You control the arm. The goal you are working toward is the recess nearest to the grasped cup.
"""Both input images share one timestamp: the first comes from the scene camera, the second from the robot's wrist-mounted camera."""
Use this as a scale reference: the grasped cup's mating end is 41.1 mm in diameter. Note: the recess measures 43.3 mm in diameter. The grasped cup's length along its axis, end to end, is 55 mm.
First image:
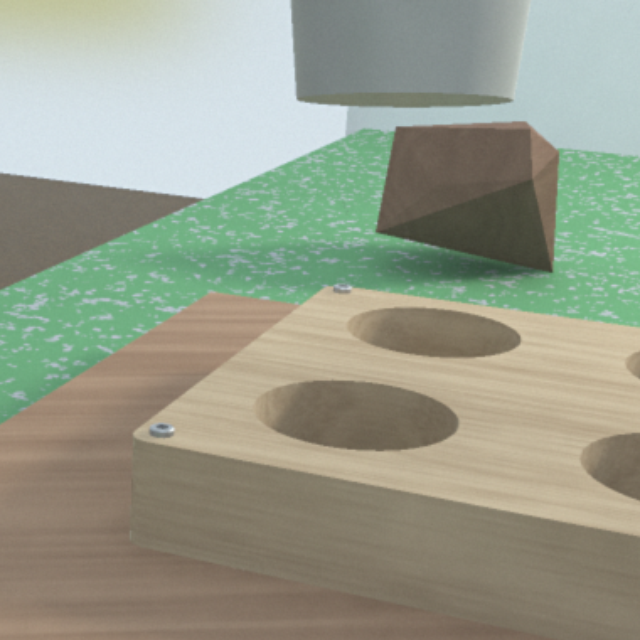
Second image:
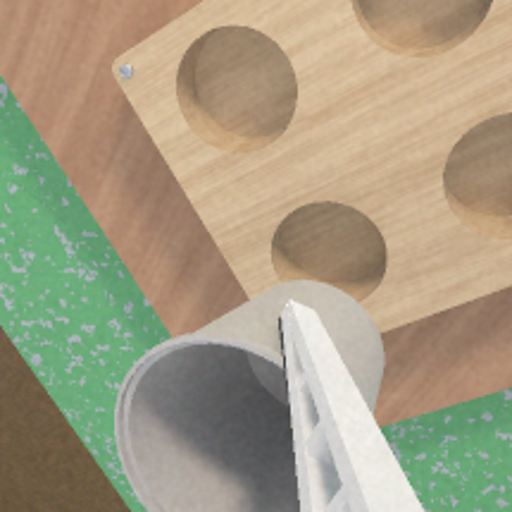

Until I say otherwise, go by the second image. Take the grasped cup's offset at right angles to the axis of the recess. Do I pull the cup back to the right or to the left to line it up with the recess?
left
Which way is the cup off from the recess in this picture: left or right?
right
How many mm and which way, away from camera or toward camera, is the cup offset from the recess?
2.0 mm toward the camera.
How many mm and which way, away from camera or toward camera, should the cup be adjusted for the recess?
2.0 mm away from the camera.
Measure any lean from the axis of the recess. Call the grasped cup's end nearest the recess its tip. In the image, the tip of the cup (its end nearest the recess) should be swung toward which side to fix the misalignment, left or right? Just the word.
left
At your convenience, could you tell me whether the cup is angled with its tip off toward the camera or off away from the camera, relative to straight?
Away
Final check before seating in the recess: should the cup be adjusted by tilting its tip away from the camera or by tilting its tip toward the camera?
It should be adjusted by tilting its tip 4° toward the camera.
